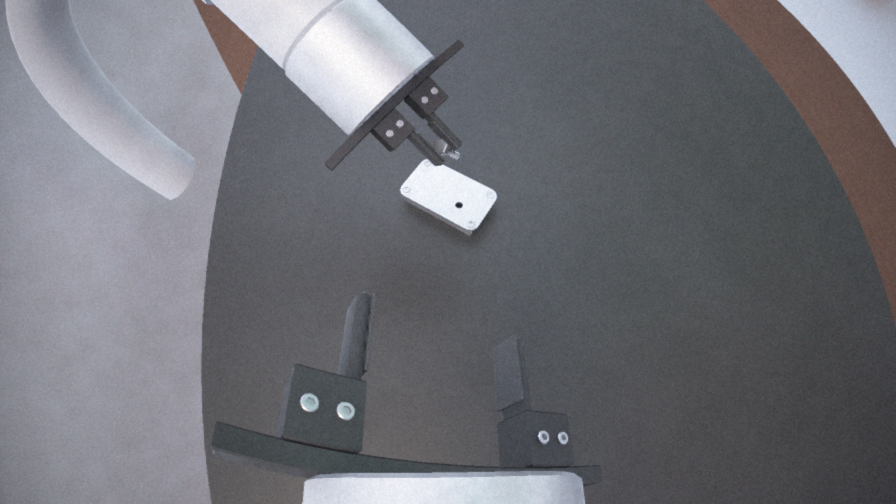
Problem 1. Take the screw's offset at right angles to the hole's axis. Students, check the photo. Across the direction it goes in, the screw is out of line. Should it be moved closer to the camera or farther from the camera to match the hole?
Farther
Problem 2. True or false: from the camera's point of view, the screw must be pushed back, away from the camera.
True
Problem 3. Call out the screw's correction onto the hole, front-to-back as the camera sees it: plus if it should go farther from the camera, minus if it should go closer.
+2 mm
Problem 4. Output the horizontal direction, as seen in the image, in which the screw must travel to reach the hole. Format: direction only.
right
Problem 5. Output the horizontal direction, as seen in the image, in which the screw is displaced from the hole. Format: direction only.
left
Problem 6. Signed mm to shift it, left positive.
-3 mm
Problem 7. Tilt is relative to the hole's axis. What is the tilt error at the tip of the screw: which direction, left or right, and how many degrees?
Right, 27.4°
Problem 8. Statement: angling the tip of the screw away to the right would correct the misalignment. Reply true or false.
false
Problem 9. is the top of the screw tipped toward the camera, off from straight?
yes
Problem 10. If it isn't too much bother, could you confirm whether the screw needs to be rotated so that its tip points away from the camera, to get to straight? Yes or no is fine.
No
